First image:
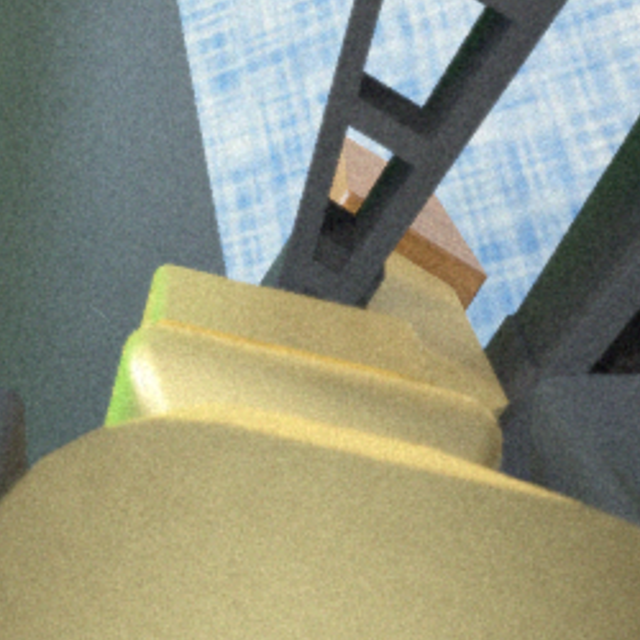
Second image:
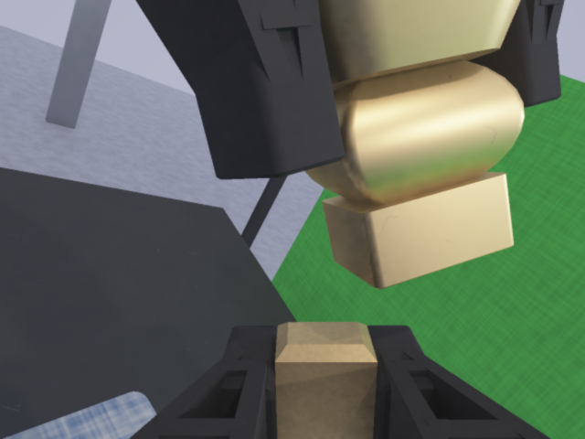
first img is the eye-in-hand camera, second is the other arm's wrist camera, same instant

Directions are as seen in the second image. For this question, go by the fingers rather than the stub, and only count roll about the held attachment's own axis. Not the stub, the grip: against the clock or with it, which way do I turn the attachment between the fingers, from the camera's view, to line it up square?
against
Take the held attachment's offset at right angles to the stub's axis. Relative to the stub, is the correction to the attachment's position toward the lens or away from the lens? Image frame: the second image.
Toward the lens
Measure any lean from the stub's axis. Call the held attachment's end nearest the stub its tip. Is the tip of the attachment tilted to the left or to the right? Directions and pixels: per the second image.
The tip is tilted to the right.
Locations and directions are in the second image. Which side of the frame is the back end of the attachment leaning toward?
Left
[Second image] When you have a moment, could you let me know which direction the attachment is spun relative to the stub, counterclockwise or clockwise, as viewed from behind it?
Counterclockwise
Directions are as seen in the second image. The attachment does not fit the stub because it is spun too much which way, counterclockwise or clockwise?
counterclockwise
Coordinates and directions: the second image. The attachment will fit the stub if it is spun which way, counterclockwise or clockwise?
clockwise
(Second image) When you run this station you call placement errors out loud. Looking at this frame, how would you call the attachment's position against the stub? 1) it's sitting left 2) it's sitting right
2
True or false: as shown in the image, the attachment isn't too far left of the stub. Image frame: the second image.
True
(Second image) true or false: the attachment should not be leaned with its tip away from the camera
false
